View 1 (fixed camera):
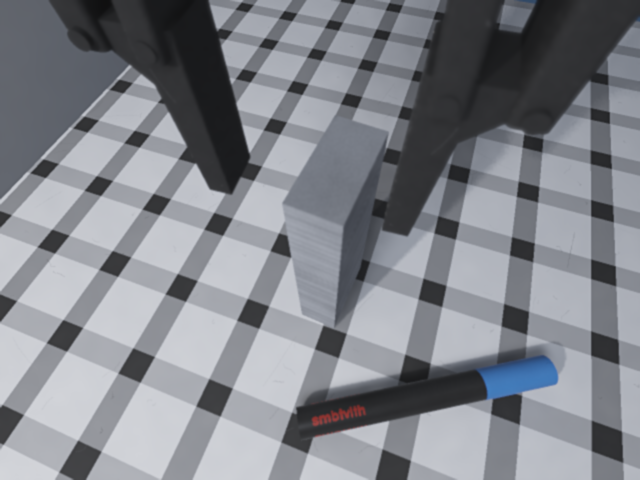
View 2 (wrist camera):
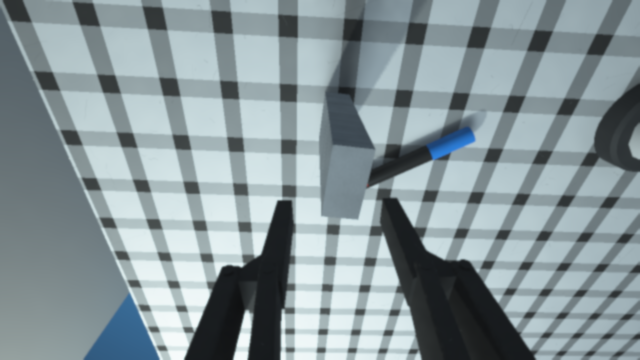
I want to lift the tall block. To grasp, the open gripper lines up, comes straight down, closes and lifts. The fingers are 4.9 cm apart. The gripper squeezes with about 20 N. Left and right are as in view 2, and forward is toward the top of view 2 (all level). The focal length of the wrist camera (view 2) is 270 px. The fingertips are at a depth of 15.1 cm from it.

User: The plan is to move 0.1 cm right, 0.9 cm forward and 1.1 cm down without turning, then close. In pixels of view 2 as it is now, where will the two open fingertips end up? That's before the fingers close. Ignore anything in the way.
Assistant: (295, 188) and (380, 186)

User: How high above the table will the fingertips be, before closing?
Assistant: 11.3 cm

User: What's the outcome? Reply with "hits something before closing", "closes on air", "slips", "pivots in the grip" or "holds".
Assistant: holds
